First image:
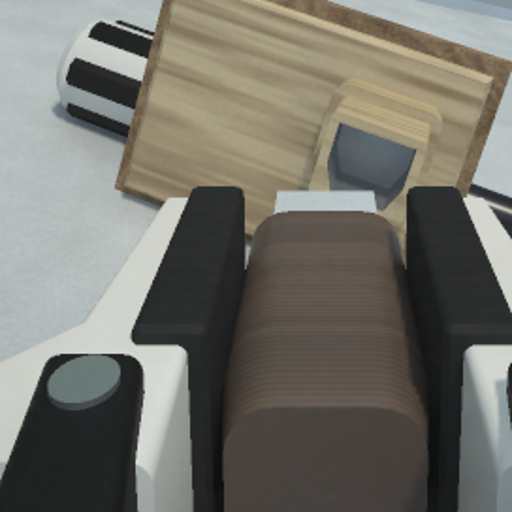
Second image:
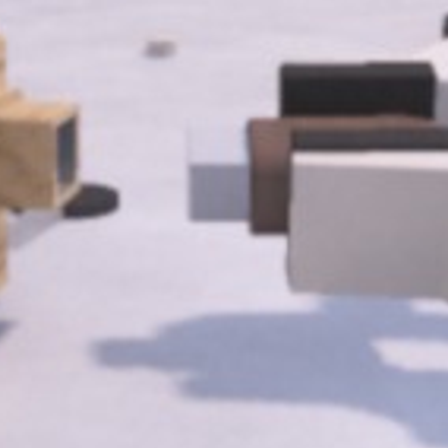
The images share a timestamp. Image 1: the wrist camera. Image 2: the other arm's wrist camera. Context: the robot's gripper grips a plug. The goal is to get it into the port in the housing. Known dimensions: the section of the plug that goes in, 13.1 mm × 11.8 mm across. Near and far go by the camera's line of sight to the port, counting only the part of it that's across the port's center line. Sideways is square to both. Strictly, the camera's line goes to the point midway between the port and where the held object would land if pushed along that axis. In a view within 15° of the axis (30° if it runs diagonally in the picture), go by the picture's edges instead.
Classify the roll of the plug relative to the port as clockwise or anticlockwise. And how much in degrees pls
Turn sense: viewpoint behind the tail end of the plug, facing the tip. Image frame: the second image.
Anticlockwise, 17 degrees
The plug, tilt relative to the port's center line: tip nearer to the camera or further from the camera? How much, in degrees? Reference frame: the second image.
Nearer, 11 degrees
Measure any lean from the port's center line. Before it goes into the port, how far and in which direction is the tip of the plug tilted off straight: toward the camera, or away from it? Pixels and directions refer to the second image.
11° toward the camera
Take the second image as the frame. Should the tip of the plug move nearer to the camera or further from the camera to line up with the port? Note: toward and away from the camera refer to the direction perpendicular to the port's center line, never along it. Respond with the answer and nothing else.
Further
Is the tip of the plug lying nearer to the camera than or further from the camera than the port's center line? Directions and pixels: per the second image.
Nearer
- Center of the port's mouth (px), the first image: (366, 169)
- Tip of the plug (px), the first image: (325, 230)
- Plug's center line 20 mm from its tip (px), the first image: (325, 319)
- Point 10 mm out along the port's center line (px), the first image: (358, 192)
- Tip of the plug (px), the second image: (188, 176)
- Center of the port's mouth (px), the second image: (67, 155)
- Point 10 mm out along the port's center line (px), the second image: (125, 158)
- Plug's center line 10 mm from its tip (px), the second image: (249, 176)
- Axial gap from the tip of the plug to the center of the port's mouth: 21.1 mm
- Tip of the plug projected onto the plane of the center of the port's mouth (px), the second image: (63, 170)
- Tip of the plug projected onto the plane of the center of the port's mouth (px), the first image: (349, 174)
